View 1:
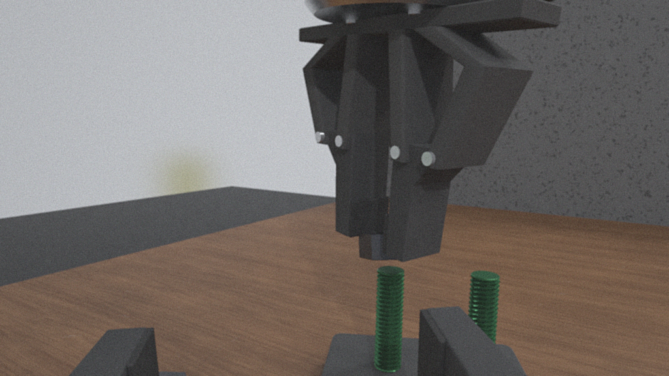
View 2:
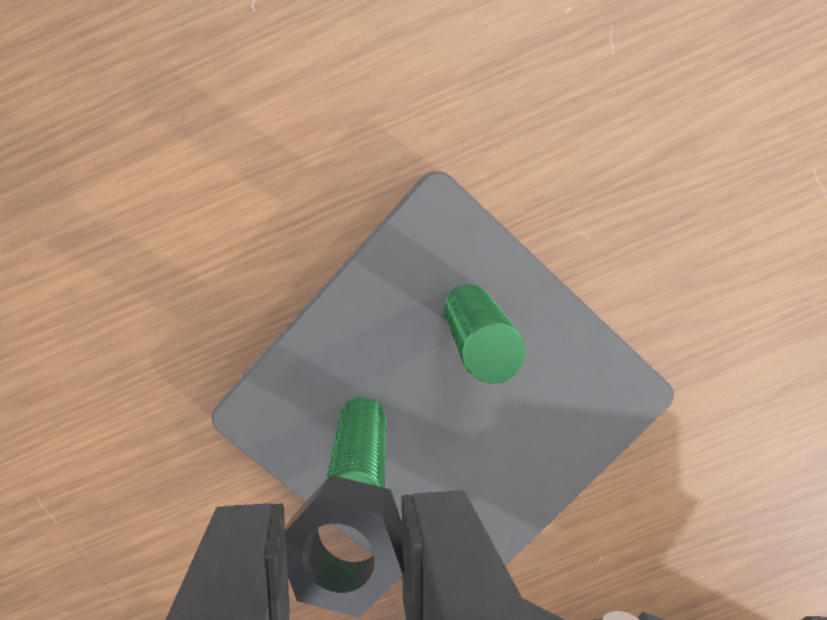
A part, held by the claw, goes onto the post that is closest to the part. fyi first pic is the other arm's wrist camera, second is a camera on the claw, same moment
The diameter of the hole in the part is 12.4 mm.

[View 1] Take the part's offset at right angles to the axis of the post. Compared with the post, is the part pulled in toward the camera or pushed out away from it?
Pulled in
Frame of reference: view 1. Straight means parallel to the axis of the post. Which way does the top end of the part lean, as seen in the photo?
Left
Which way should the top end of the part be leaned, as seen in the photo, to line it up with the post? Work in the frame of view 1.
Right
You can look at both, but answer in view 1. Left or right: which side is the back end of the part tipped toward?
Left
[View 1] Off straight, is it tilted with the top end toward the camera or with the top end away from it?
Top away
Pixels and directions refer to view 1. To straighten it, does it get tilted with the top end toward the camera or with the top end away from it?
Top toward
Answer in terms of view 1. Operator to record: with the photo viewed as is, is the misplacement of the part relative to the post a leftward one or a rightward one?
Leftward
